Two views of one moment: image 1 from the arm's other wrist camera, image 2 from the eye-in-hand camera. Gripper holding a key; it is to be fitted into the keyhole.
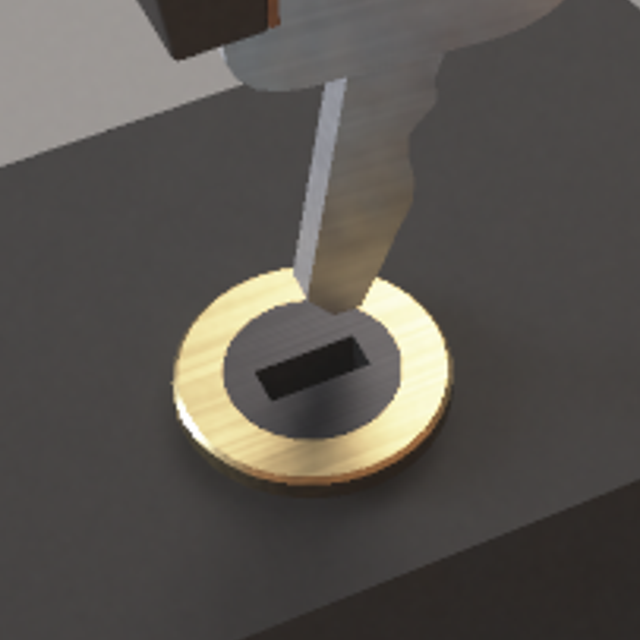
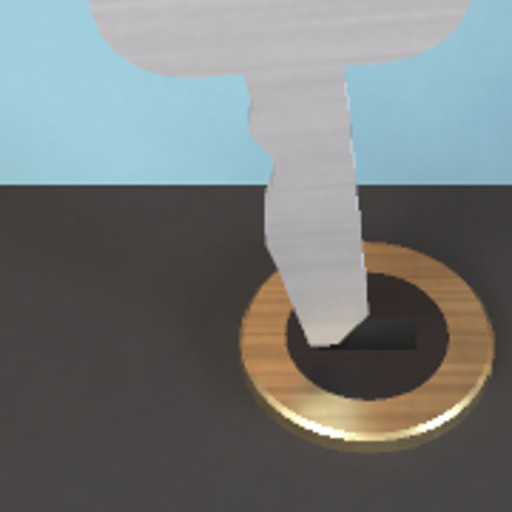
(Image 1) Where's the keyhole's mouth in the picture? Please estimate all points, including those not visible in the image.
[312, 368]

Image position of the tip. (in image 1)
[340, 298]

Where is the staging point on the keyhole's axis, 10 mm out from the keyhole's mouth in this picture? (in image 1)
[307, 279]

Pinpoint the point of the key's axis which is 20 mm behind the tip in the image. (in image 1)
[376, 120]

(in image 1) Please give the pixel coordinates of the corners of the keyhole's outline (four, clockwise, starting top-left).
[254, 372], [353, 335], [370, 364], [271, 402]

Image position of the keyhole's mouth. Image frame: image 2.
[367, 335]

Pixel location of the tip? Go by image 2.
[324, 334]

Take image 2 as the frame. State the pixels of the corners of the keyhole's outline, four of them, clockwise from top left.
[317, 320], [415, 320], [417, 350], [317, 350]

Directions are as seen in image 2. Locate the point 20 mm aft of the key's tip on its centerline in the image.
[300, 138]

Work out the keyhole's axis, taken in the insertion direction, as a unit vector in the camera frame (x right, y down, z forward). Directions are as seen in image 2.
[0.00, 0.57, 0.82]

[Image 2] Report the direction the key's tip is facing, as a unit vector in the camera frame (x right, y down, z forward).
[0.11, 0.66, 0.74]

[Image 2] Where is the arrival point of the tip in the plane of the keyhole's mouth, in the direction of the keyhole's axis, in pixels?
[323, 360]

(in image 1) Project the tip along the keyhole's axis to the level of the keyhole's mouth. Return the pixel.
[342, 327]

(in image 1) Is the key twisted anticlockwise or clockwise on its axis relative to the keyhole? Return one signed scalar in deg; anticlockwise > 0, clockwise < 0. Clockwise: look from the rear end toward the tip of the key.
0

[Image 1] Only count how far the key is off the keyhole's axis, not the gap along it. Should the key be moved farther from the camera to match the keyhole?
No

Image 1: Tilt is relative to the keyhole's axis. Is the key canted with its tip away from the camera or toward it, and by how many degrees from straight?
Tip away from the camera, 4°

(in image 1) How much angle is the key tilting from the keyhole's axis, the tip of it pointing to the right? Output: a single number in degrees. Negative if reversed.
-8

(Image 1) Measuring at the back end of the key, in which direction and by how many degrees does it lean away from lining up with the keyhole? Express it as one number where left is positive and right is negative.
-8°

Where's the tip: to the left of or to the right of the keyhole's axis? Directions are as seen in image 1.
right

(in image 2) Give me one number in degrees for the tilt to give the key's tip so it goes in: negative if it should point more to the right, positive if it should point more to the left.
+6°
